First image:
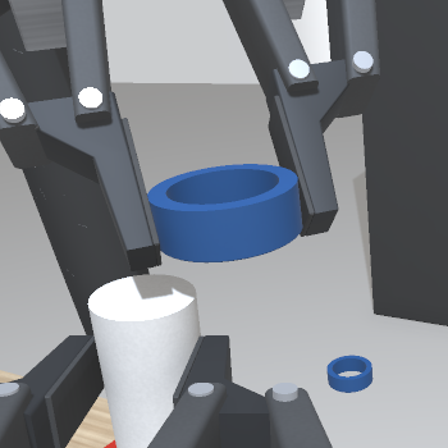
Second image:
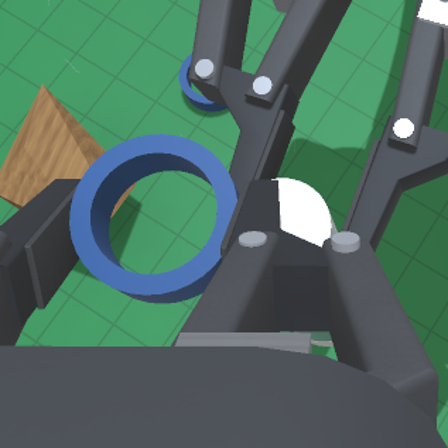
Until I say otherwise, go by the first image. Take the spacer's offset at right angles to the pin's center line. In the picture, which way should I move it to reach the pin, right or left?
left

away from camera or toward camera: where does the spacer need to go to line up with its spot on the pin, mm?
toward camera, 5.0 mm

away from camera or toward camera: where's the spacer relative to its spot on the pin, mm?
away from camera, 5.0 mm

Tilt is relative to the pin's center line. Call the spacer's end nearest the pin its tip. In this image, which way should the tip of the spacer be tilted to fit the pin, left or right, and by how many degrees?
Left, 4 degrees

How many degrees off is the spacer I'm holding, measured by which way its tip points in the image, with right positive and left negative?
4°
